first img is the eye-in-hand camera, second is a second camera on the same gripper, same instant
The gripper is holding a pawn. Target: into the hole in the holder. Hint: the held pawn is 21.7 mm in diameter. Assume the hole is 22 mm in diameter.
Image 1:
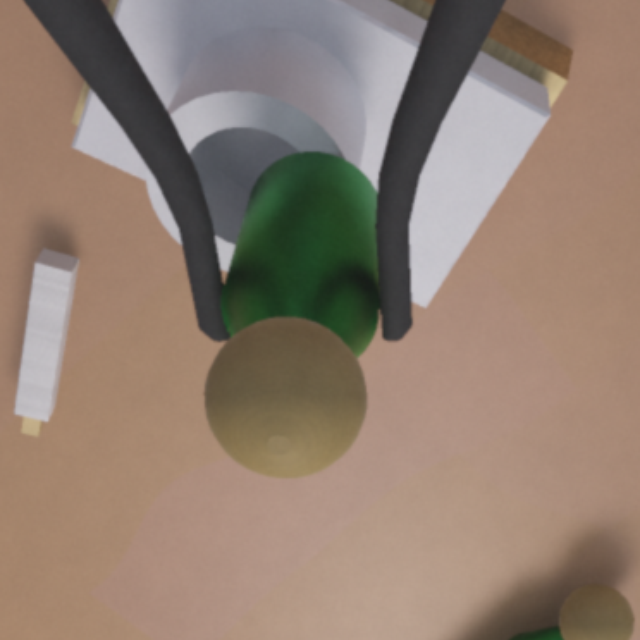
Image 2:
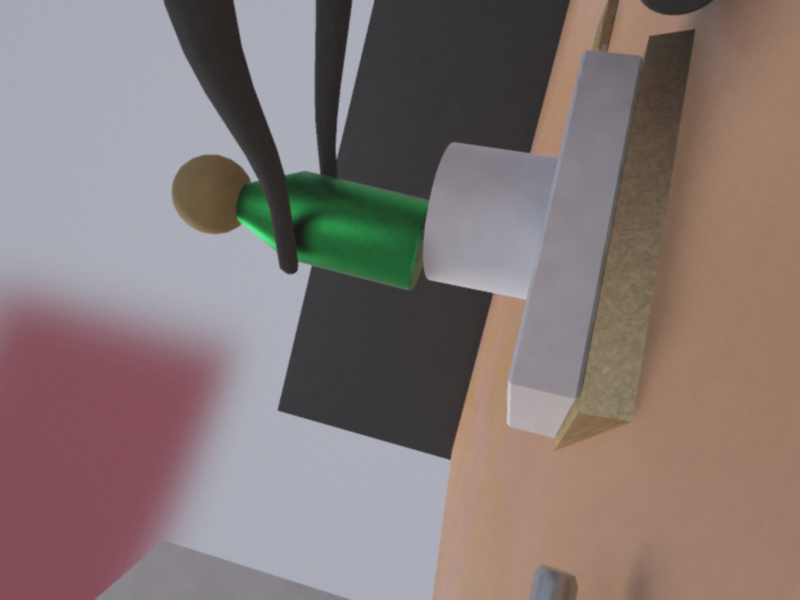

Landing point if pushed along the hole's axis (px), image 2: (430, 247)
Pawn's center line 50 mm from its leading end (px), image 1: (289, 382)
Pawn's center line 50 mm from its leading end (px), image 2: (226, 198)
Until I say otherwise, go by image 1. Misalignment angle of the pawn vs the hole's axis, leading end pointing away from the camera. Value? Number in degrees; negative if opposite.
+7
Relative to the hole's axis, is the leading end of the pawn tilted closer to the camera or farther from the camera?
Farther
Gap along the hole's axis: 1.8 mm
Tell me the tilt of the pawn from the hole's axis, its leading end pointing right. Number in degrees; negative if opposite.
-1
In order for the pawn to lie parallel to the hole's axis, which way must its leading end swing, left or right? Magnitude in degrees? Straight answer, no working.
Right, 1°
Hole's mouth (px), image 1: (250, 190)
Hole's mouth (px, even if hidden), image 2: (442, 212)
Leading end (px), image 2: (423, 246)
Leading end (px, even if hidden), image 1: (315, 215)
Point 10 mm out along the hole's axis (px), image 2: (403, 205)
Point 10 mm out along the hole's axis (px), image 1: (240, 223)
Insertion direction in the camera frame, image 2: [0.95, 0.20, -0.24]
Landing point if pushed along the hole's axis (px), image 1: (317, 209)
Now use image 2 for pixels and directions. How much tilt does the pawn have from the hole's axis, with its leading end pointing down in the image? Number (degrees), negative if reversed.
+3
